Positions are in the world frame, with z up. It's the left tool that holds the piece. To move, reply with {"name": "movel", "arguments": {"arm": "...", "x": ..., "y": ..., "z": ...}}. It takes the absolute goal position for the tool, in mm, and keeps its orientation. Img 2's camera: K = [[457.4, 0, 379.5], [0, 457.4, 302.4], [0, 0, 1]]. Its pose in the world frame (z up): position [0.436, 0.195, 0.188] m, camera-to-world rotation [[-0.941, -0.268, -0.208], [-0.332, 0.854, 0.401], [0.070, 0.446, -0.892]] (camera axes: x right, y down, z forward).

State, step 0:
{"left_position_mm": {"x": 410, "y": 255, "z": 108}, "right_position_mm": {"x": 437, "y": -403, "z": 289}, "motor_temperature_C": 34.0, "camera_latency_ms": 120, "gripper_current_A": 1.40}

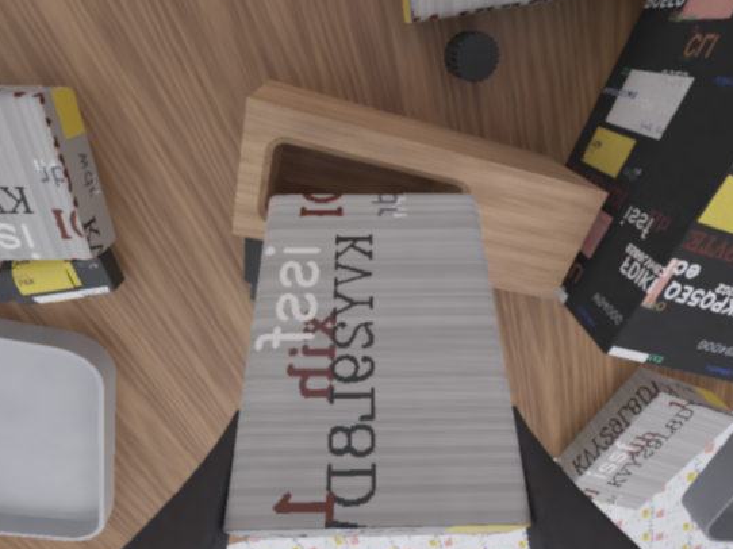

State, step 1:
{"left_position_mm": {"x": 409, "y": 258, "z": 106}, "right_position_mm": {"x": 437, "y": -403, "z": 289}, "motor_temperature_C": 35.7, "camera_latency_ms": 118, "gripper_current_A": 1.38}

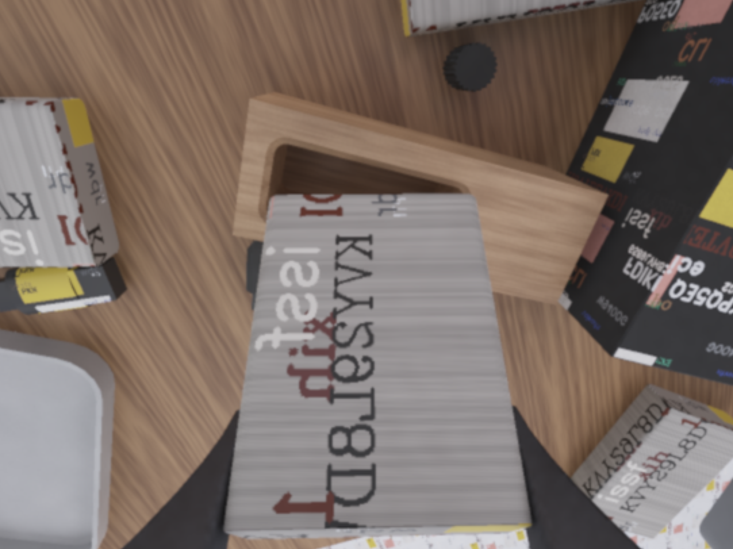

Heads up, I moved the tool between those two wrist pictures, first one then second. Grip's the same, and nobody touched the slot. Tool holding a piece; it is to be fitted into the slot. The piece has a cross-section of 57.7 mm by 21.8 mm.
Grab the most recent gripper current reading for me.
1.38 A

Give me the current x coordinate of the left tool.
409 mm
